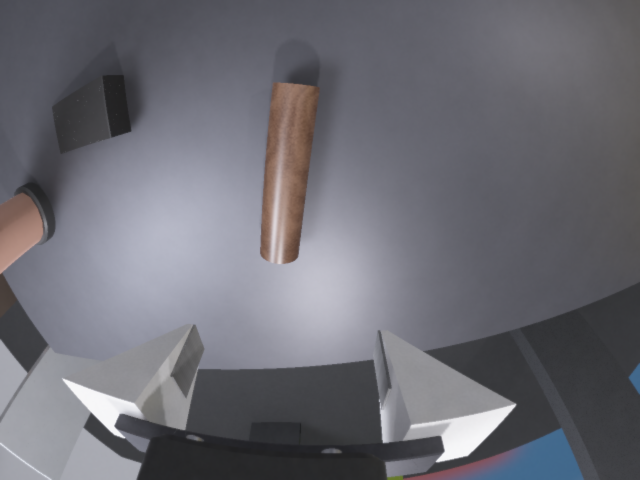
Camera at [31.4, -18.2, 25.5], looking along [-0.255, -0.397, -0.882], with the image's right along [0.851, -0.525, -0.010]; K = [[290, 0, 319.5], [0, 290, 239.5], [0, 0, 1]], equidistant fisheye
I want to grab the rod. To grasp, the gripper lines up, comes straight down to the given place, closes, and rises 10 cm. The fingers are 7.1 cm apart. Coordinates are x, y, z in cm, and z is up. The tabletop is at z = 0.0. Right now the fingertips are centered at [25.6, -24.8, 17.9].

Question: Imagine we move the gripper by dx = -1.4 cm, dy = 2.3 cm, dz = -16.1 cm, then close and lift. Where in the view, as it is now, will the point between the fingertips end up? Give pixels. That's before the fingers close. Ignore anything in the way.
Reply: [277, 186]

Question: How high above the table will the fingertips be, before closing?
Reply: 1.8 cm

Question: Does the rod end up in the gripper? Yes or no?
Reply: Yes

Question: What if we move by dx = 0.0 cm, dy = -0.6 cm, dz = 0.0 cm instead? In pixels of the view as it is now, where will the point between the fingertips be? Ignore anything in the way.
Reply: [292, 350]

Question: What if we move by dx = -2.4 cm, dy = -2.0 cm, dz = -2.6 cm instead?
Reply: [275, 342]
